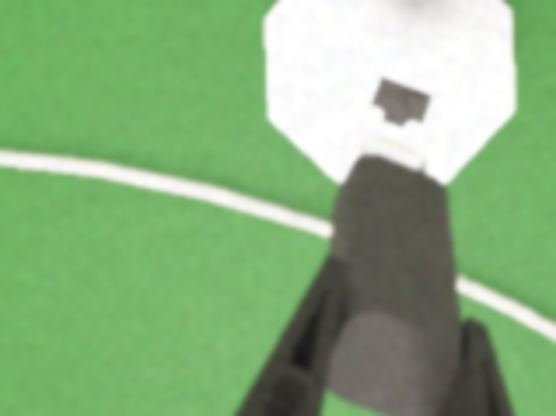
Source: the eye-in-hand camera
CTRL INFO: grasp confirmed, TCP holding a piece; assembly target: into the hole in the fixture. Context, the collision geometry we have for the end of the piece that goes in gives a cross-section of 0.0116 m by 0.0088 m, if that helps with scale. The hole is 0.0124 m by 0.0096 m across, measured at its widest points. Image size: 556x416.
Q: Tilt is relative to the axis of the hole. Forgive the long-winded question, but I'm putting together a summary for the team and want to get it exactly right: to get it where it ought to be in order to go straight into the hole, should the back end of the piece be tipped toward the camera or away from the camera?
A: Toward
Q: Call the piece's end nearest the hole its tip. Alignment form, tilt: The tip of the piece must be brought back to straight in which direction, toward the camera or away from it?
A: The tip must be brought back 4° away from the camera.
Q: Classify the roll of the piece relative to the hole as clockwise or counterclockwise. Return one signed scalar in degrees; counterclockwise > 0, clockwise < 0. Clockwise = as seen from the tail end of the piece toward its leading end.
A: -3
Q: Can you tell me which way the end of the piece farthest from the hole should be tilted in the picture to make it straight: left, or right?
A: Left
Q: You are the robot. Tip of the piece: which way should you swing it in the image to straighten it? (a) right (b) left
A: a
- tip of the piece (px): (389, 154)
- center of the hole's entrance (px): (402, 100)
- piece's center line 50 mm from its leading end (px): (391, 338)
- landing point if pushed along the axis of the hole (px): (395, 97)
